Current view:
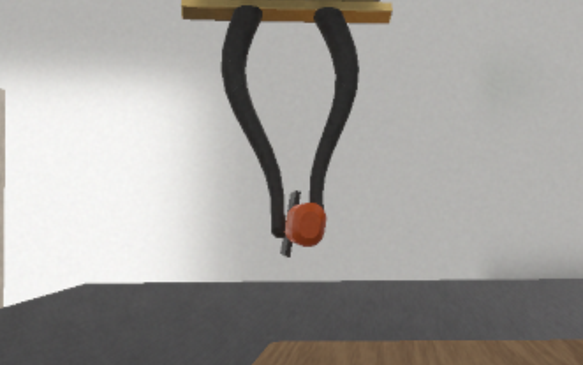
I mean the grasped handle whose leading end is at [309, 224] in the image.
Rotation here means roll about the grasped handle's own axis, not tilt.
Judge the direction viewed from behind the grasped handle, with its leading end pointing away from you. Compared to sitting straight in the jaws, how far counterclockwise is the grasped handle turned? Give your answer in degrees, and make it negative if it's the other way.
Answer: +10
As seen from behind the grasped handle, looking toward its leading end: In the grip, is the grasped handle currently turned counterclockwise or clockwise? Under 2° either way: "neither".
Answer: Counterclockwise
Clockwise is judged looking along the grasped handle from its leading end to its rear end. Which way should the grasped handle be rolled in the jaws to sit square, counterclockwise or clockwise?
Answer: Counterclockwise
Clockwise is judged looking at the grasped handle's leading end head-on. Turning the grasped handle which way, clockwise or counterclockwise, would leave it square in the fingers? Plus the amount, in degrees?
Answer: 10° counterclockwise
